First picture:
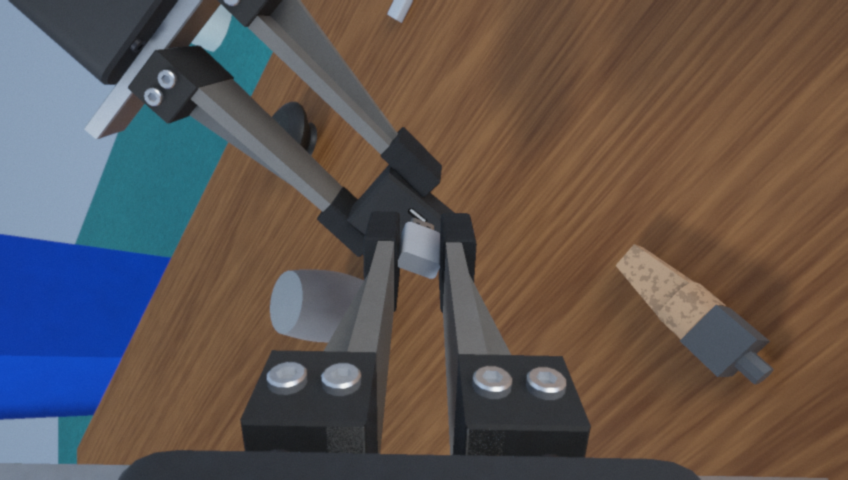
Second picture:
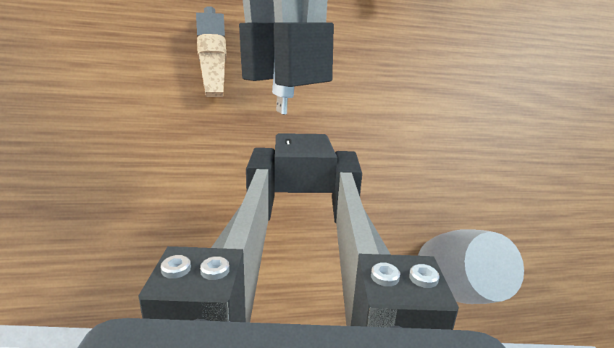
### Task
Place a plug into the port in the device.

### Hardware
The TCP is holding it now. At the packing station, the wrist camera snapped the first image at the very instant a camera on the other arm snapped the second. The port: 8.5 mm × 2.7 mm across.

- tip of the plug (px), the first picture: x=422, y=223
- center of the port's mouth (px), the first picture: x=417, y=216
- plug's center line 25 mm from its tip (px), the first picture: x=418, y=262
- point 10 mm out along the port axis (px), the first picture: x=416, y=227
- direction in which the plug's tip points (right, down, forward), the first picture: [0.04, -0.48, 0.88]
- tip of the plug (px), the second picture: x=281, y=112
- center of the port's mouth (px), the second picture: x=288, y=141
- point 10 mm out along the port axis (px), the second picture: x=288, y=118
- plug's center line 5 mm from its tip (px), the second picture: x=282, y=100
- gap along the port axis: 12.2 mm
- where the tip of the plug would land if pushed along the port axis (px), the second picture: x=281, y=141
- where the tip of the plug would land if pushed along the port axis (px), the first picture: x=422, y=210

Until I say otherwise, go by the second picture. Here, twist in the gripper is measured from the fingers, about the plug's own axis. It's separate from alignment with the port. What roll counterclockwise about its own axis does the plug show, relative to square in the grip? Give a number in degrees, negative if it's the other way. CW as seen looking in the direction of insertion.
-20

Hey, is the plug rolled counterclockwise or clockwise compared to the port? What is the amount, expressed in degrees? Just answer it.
counterclockwise, 19°

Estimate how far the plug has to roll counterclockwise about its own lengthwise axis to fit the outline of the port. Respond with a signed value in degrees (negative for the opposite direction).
-19

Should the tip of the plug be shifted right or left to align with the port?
right

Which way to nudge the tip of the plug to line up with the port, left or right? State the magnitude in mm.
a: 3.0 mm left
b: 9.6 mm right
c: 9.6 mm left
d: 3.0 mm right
d
